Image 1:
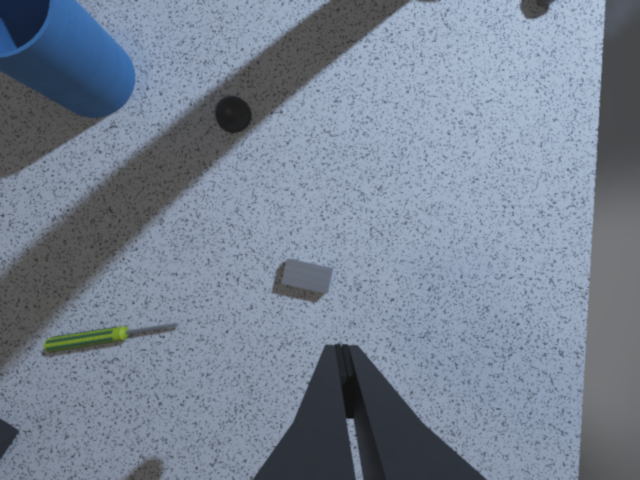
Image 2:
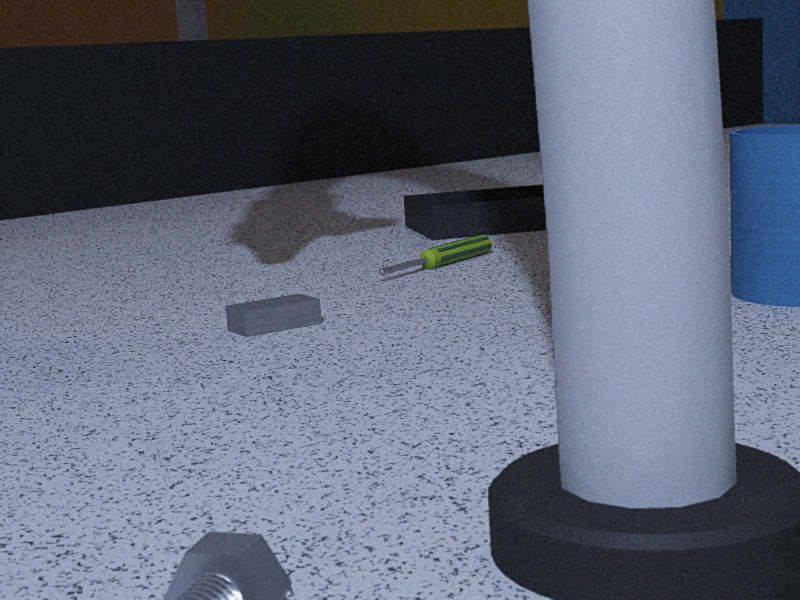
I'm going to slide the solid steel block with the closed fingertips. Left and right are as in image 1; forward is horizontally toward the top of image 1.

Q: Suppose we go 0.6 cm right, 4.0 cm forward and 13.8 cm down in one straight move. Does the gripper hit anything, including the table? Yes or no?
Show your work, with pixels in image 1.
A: Path of the gripper's tip: [340, 362] to [333, 253]
Height above the table: 17.9 cm to 4.1 cm
Nothing is in the way.
Answer: No
